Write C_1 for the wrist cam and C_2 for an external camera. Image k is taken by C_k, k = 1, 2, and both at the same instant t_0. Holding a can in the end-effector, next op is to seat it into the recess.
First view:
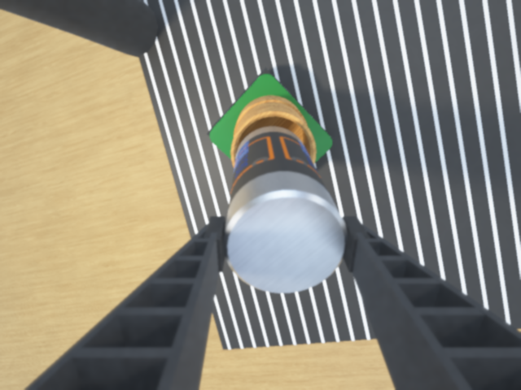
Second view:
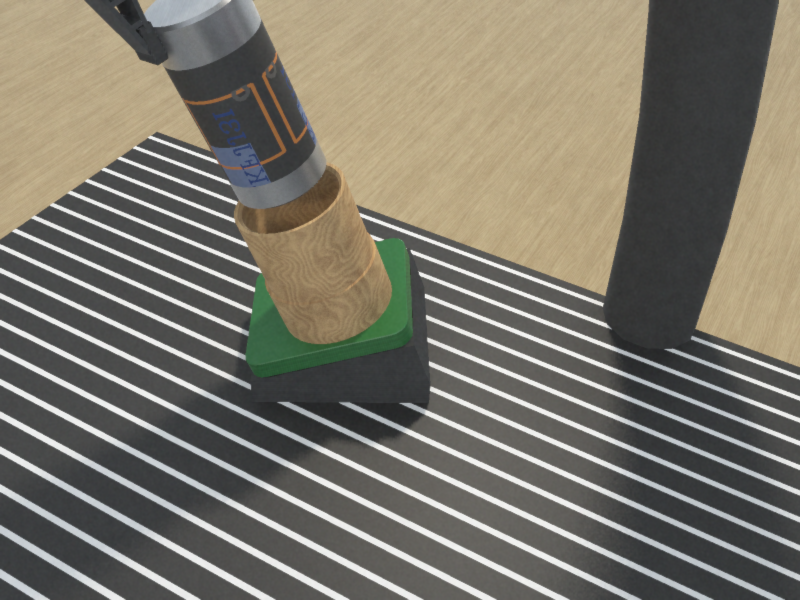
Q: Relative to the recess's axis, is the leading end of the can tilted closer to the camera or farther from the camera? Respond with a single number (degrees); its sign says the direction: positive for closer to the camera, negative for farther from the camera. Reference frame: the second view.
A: +1
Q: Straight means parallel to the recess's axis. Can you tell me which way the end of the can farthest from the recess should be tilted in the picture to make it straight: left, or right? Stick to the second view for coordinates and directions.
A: Right
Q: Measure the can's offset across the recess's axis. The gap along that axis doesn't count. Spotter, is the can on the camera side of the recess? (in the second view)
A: No
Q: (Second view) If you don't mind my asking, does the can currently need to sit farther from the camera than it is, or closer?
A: closer
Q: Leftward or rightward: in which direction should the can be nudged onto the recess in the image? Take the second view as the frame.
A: Leftward
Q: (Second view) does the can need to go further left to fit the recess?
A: yes
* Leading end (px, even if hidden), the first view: (271, 161)
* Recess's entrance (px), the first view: (273, 154)
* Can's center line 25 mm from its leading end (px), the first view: (273, 172)
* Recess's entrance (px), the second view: (289, 197)
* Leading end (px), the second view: (282, 179)
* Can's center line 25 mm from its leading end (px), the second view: (265, 145)
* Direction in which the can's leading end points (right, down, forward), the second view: [0.32, 0.70, 0.64]
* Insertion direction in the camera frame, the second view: [0.28, 0.70, 0.65]
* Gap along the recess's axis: 11 mm
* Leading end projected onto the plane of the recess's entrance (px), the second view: (289, 194)
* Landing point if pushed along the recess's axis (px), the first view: (270, 157)
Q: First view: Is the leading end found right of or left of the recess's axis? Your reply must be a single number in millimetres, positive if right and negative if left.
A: -2
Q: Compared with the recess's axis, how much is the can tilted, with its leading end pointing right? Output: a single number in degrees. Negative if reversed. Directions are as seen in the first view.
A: -1
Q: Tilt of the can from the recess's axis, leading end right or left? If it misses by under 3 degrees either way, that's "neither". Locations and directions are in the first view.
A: neither
